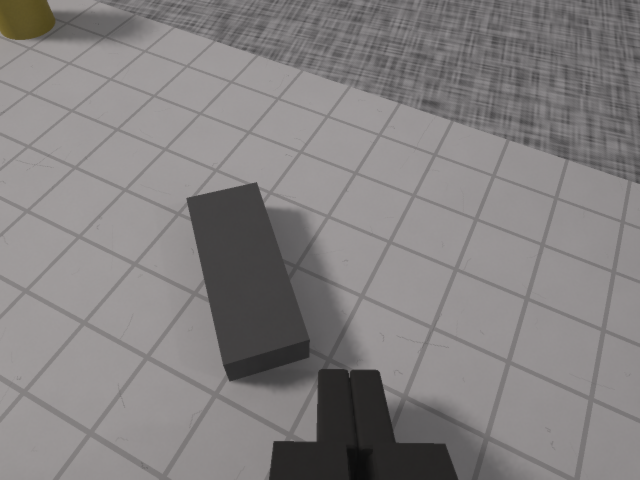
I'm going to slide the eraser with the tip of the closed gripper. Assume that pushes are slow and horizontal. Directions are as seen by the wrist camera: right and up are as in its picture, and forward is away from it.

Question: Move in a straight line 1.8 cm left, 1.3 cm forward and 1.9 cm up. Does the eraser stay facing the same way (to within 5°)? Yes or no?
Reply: Yes
